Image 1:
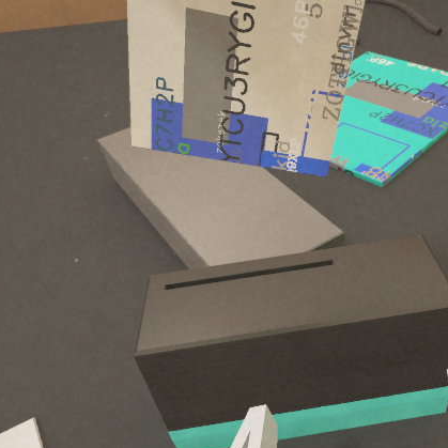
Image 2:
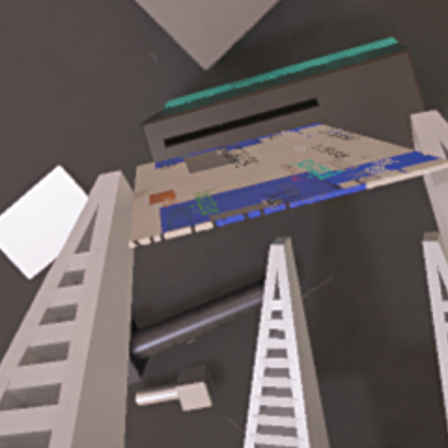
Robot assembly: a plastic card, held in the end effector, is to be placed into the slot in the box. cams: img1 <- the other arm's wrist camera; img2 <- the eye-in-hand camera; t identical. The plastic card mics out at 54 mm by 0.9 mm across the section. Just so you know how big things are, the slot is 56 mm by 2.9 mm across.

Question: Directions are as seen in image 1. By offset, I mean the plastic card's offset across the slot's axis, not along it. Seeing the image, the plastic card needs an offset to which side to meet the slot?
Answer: The left
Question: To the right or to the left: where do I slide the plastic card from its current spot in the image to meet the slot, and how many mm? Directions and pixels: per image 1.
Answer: To the left, 1.7 mm
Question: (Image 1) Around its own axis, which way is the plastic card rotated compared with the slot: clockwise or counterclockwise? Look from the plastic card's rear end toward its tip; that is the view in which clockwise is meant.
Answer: clockwise
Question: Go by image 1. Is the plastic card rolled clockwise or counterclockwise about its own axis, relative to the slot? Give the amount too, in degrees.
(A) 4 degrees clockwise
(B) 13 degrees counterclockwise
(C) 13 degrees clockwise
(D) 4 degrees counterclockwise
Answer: A
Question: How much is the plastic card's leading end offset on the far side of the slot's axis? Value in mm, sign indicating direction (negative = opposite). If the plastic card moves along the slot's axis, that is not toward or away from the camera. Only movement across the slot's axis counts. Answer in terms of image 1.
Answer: -0.5
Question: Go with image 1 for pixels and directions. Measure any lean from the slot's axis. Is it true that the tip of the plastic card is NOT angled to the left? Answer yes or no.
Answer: no
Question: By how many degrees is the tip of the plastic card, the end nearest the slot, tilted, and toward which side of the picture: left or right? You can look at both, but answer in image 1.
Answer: 16° to the left
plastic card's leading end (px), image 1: (232, 161)
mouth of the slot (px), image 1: (249, 274)
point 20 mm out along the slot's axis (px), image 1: (238, 221)
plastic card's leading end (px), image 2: (228, 146)
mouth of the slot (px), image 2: (239, 123)
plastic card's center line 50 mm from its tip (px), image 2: (257, 171)
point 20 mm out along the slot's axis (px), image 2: (231, 134)
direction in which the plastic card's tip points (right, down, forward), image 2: [-0.09, 0.03, 1.00]
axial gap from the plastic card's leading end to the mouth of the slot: 39.0 mm
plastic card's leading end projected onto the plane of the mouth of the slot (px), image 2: (244, 123)
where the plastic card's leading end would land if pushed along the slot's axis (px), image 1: (255, 274)
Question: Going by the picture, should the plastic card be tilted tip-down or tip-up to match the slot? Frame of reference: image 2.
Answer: tip-up
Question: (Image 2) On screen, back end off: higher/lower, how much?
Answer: Higher, 6°
